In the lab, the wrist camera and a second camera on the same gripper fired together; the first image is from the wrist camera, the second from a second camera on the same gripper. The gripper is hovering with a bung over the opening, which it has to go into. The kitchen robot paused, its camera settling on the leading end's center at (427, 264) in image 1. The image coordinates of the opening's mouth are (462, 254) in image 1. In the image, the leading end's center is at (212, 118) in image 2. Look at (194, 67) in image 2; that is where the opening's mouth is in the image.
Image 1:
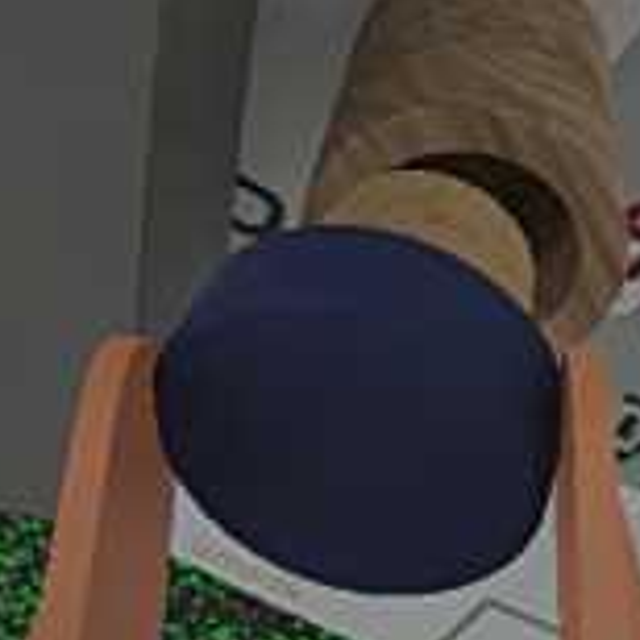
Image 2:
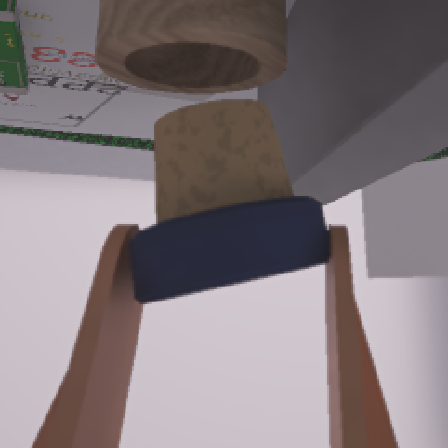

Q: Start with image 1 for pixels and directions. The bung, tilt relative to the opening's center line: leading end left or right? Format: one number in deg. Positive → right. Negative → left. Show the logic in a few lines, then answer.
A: Leading end at (427, 264)
20 mm back along its center line: (366, 403)
If it were straight, that would be at (408, 405)
The difference has a component of 42.5 px left
At about 12.85 px/mm, that's 42.5 / 12.85 = 3.3 mm
Its back end leans asin(3.3 / 20) = 9° that way, so its leading end points right
Answer: 9
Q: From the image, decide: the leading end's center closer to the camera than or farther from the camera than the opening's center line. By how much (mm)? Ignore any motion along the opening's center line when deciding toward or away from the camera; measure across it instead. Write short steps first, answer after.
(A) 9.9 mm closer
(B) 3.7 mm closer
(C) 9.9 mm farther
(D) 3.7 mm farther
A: Image 1: leading end at (427, 264), opening at (462, 254)
Image 2: leading end at (212, 118), opening at (194, 67)
Let g be the gap along the axis, d the offset away from image 1's camera, and s the offset to the right in image 1
s ≈ -3.2 mm
In image 1 it looks 1.3 mm out along the axis: 0.55 g + 0.83 d + 0.02 s = 1.3
In image 2 it looks 8.7 mm out along the axis: 0.94 g - 0.33 d + 0.02 s = 8.7
Solving: g = 8.0 mm, d = -3.7 mm
Answer: B
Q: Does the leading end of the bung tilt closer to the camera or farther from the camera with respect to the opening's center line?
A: Closer
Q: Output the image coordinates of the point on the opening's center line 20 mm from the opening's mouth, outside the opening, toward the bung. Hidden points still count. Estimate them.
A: (451, 383)
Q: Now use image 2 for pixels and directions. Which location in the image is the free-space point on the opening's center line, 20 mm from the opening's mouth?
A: (189, 185)
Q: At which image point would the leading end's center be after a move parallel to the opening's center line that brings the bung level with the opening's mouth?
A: (213, 74)
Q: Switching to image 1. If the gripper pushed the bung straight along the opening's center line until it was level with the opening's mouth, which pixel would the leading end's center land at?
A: (433, 218)
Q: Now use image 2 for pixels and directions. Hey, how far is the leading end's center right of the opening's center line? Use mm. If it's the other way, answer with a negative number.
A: 3.4
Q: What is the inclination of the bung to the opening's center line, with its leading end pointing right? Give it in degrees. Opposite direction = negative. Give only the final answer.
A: -9
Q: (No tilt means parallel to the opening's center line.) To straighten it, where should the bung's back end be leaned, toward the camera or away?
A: It should be leaned away from the camera.
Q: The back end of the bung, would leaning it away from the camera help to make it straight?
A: Yes
